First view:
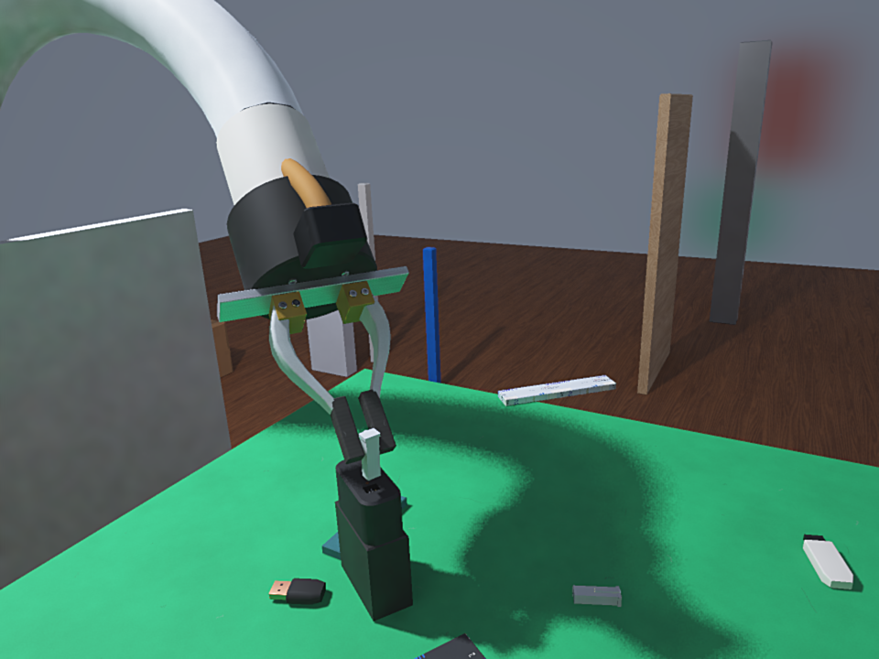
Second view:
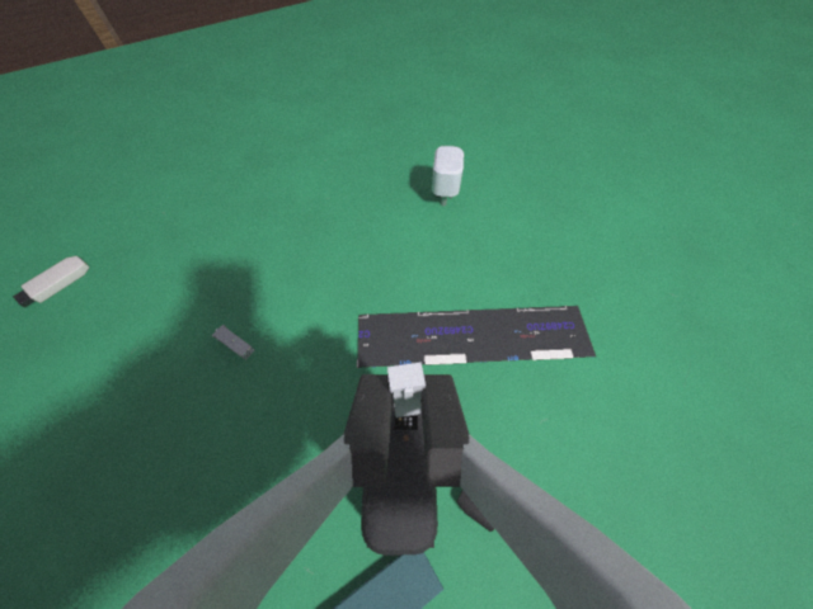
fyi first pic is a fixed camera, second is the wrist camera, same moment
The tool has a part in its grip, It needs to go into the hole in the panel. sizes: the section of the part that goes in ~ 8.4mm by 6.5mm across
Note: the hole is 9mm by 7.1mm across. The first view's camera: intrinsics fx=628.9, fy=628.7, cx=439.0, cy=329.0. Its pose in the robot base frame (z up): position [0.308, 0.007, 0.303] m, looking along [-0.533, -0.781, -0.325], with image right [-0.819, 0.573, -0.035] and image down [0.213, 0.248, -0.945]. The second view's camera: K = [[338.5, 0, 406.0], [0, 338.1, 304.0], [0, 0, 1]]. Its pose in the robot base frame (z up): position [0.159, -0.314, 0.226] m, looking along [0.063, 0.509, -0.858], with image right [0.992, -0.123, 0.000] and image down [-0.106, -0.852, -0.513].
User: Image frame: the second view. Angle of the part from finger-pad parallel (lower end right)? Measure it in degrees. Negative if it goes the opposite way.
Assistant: 0

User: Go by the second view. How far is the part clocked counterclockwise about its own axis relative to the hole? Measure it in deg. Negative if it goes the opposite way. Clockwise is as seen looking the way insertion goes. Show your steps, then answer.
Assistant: Across its lower end, its midline runs from (394, 408) to (418, 404)
Matched to the hole, that would run from (394, 406) to (418, 406)
So it's rolled about 9° counterclockwise
So: 9

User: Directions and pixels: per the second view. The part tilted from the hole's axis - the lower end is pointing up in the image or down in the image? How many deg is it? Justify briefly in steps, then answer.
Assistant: Lower end at (406, 406)
20 mm back along its center line: (406, 386)
If it were straight, that would be at (406, 390)
The difference has a component of 3.7 px up in the image
At about 3.18 px/mm, that's 3.7 / 3.18 = 1.2 mm
Its top leans asin(1.2 / 20) = 3° that way, so its lower end points down in the image
So: down, 3°

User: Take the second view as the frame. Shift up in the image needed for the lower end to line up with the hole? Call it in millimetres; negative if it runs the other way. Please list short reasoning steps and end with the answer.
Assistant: Lower end at (406, 406), hole at (406, 420)
Gap along the axis ≈ 10.2 mm
Pushed straight in, it lands at (406, 413)
Its miss has a component of 7.1 px up in the image
Scale that way ≈ 2.68 px/mm
Offset = 7.1 / 2.68 = 2.6 mm
So: -2.6

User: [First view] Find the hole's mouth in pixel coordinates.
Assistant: (371, 488)

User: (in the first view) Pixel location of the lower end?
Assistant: (371, 475)

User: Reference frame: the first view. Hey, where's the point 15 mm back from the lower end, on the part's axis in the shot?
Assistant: (370, 454)

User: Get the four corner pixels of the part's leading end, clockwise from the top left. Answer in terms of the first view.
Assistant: (362, 475), (374, 470), (380, 475), (368, 481)

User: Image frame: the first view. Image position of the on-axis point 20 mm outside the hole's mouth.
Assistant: (369, 459)

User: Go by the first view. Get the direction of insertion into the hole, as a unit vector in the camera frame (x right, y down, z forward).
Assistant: [0.03, 0.94, 0.33]

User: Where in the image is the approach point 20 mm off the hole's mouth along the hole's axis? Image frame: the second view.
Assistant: (405, 407)

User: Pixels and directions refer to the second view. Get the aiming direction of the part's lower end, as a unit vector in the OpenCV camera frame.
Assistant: [0.00, 0.56, 0.83]

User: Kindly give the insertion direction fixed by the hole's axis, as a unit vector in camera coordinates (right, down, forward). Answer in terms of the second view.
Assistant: [0.00, 0.51, 0.86]

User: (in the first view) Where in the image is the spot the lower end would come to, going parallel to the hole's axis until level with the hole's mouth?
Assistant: (372, 490)
